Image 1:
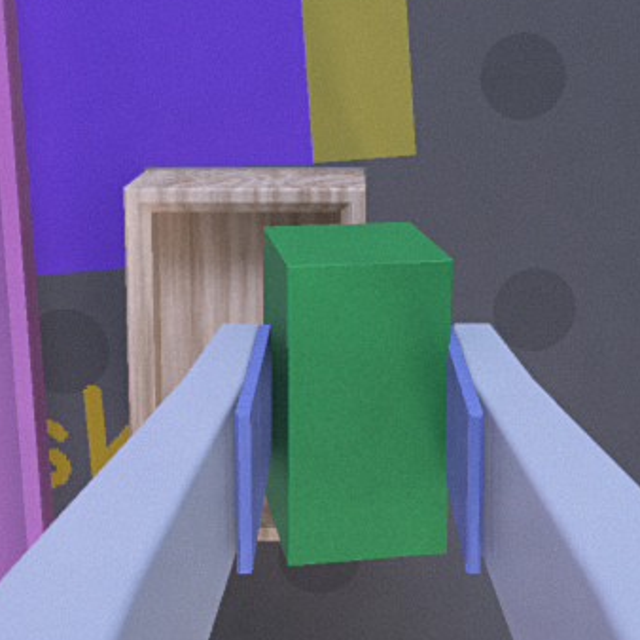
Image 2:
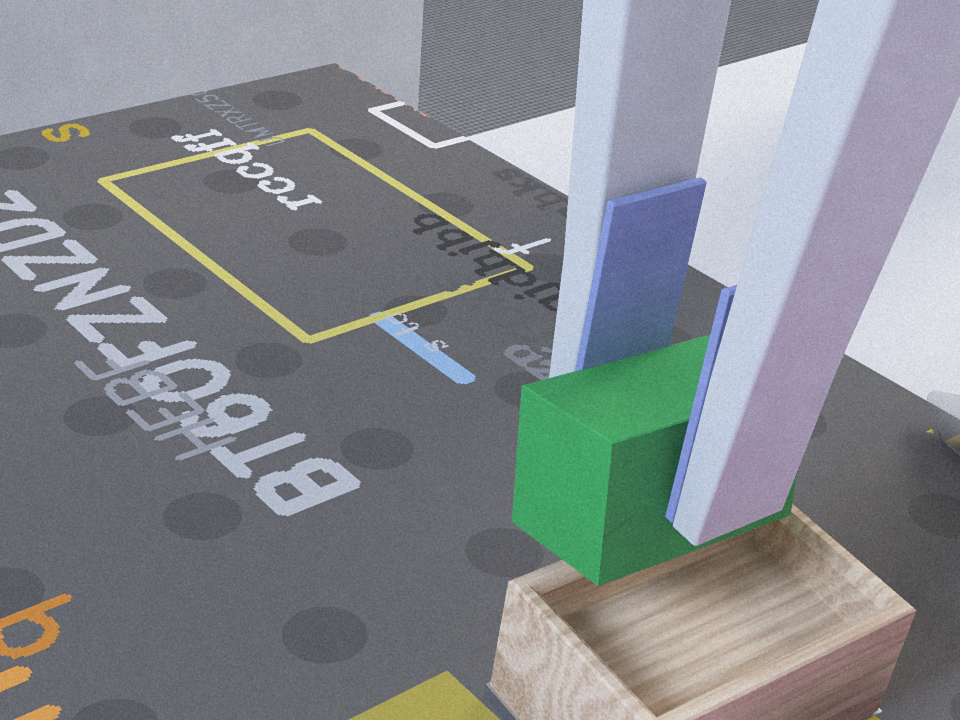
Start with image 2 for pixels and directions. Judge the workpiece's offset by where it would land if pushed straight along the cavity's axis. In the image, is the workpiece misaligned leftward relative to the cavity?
Yes
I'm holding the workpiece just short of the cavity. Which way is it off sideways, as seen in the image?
Left.
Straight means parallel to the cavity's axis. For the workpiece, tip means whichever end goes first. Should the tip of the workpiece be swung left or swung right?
It should be swung left.
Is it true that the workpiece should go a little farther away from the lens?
No
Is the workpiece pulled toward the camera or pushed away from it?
pushed
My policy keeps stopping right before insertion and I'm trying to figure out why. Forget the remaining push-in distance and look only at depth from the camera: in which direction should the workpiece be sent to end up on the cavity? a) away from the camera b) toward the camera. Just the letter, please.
b
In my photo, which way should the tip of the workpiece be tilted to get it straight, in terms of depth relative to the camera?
Away from the camera
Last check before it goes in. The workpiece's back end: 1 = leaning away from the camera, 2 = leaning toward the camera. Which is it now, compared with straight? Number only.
1
